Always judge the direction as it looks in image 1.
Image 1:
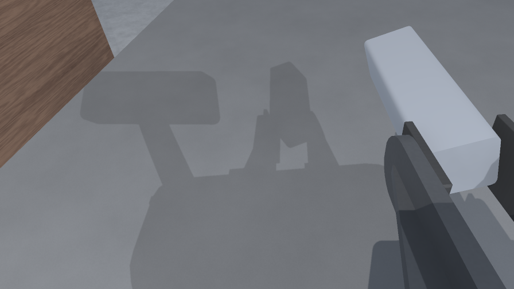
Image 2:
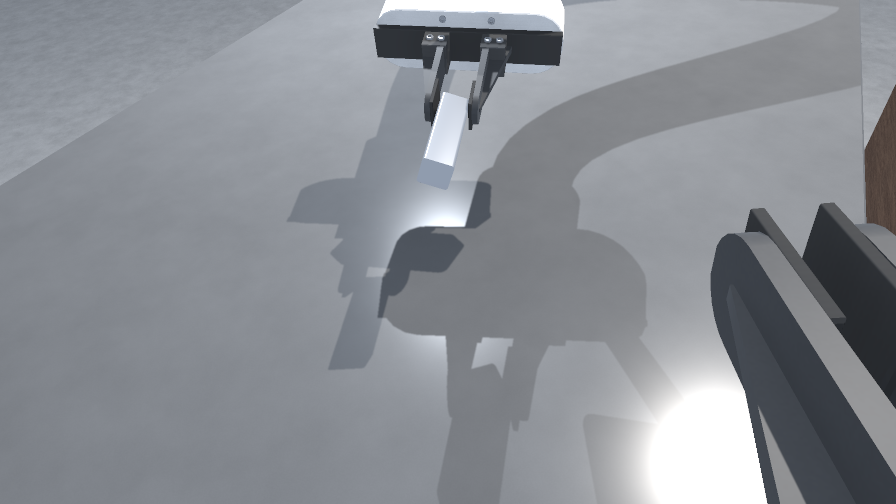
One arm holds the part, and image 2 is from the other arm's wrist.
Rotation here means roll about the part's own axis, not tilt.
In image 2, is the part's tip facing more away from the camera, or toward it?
Toward
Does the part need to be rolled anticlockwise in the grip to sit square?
No
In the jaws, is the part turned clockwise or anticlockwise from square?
Anticlockwise
